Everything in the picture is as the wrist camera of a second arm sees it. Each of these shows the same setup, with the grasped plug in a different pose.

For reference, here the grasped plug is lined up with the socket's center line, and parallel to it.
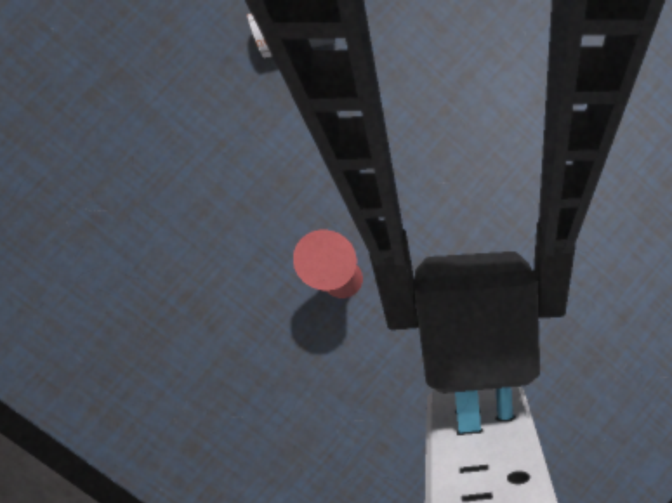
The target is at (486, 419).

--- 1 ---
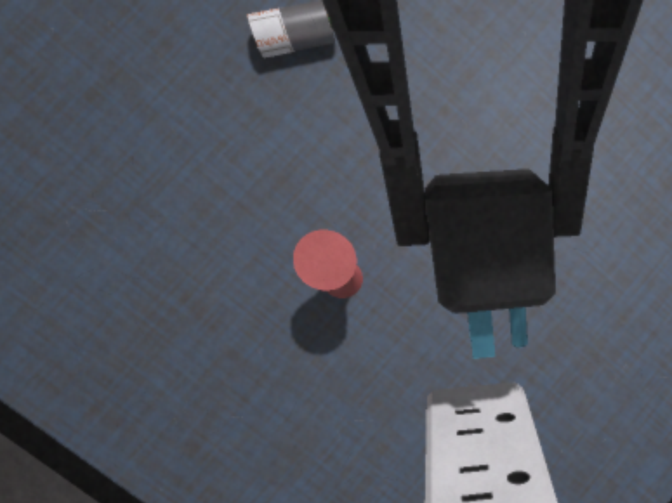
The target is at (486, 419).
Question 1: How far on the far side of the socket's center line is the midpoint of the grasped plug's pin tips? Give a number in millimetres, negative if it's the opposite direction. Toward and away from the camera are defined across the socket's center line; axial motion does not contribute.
4.4
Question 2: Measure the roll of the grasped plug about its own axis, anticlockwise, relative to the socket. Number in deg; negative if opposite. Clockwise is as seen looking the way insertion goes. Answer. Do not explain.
0
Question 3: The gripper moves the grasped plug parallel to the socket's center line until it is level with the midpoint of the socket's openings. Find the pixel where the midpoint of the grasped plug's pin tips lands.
(504, 411)
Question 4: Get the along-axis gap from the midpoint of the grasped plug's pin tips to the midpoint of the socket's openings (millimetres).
21.4

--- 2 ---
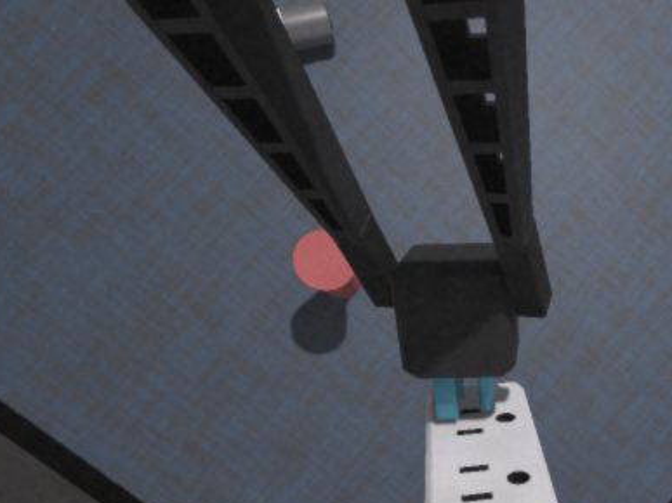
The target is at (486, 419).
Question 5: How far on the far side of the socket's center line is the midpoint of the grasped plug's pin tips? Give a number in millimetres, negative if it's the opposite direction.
4.0
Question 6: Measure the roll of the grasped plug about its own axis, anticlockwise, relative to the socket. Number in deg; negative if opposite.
-10
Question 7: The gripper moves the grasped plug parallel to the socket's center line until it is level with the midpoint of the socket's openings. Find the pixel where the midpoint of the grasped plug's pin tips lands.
(469, 414)
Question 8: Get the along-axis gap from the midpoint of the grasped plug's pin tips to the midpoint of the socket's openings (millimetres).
2.4

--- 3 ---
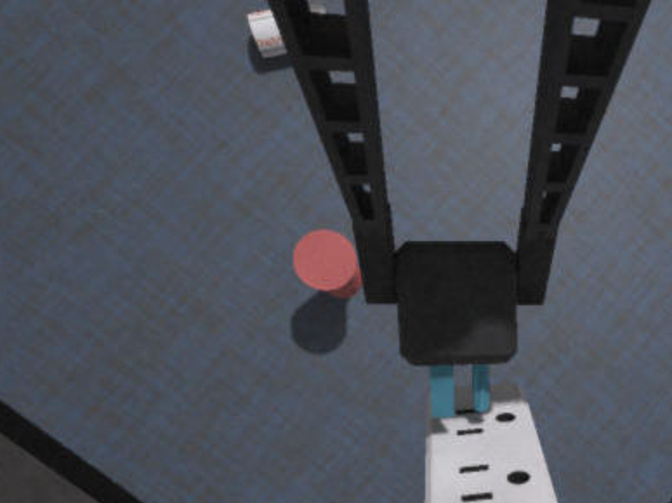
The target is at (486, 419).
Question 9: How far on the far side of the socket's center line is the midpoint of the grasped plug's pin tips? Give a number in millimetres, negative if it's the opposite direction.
-3.6
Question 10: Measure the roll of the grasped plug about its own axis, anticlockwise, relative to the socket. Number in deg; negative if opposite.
-1
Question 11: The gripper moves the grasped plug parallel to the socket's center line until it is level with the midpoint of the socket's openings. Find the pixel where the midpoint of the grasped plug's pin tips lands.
(463, 427)
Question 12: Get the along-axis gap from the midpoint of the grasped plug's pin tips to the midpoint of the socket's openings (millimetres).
5.6

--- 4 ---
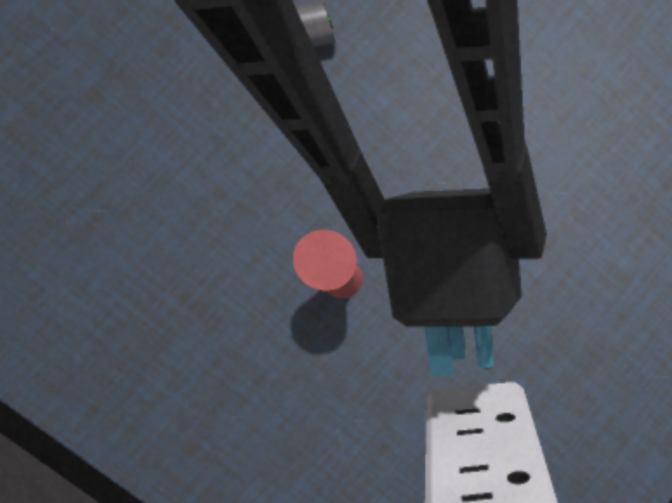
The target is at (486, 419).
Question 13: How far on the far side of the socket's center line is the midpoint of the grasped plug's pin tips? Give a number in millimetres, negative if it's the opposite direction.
-0.6
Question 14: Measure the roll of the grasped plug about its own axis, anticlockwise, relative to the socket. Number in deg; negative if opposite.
-18
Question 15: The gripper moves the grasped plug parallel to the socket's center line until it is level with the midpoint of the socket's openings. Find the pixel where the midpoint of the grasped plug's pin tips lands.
(471, 421)
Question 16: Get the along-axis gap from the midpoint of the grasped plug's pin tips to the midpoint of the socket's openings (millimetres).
18.1

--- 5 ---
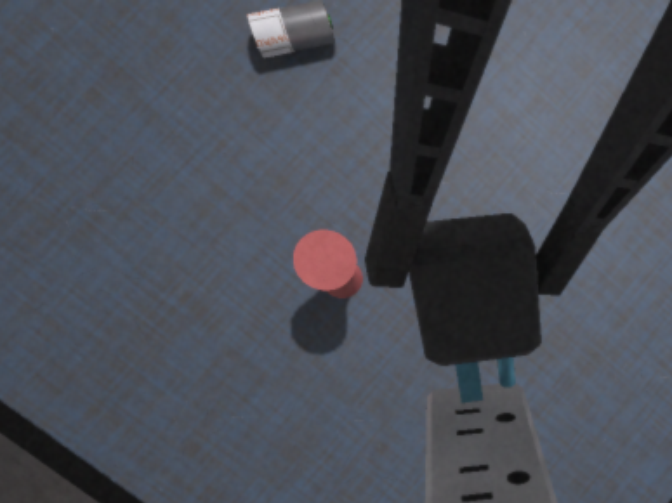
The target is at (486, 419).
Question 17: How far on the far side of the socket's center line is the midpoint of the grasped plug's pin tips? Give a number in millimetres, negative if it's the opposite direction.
1.4
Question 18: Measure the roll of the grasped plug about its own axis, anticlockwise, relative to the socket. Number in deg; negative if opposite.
0
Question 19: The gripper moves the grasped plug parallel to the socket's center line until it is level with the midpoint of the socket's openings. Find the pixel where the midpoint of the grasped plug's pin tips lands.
(490, 416)
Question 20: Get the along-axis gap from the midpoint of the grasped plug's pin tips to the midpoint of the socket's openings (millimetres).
10.1

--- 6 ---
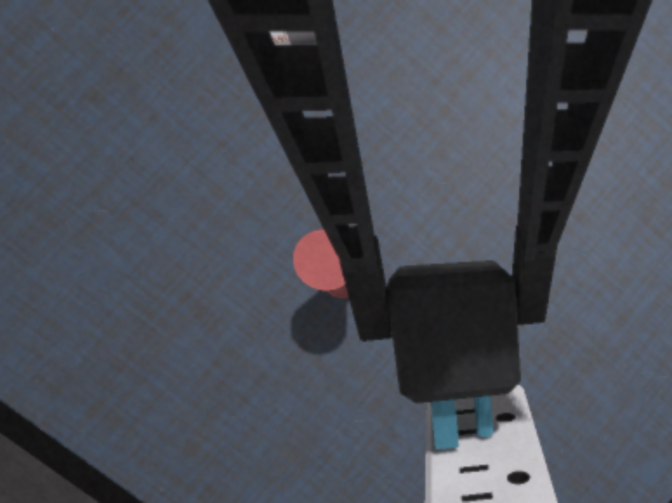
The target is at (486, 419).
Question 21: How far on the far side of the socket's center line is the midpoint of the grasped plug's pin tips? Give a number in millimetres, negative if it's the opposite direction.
-11.0
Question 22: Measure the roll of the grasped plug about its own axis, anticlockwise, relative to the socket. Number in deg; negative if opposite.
2
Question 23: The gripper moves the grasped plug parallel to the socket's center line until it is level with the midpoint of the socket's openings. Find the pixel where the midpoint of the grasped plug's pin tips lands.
(465, 440)
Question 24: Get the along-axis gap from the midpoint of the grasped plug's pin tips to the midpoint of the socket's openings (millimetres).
1.0

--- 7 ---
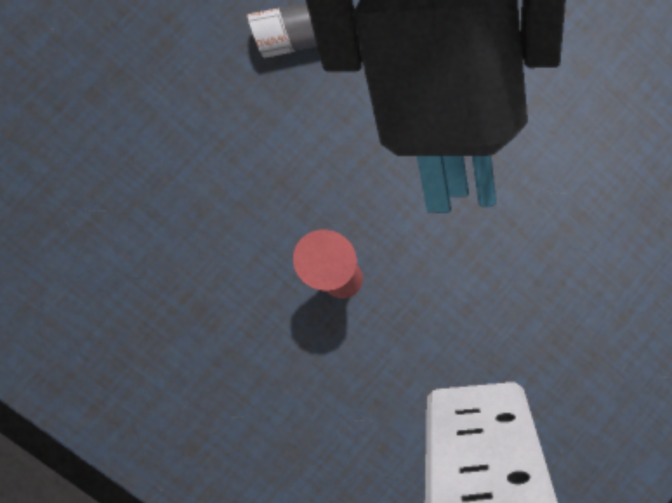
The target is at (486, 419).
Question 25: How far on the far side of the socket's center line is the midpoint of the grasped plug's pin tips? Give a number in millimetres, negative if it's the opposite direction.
5.4
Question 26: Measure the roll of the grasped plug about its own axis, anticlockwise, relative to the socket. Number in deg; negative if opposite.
-25
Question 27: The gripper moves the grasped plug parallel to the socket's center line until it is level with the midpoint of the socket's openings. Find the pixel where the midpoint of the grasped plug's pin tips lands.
(483, 411)
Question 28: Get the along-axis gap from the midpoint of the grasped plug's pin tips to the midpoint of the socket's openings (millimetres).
62.0
